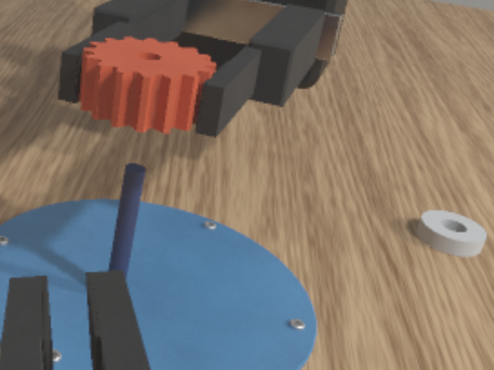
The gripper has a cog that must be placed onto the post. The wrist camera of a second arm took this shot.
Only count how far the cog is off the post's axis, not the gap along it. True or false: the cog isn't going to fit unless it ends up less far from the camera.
False
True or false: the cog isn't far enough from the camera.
True
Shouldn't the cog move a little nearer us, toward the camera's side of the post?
No
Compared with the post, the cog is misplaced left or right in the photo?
Left
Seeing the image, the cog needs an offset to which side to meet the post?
The right
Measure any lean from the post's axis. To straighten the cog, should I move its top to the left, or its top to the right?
Top to the right
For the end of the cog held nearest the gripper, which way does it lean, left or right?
left
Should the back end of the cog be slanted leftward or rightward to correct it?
It should be slanted rightward.
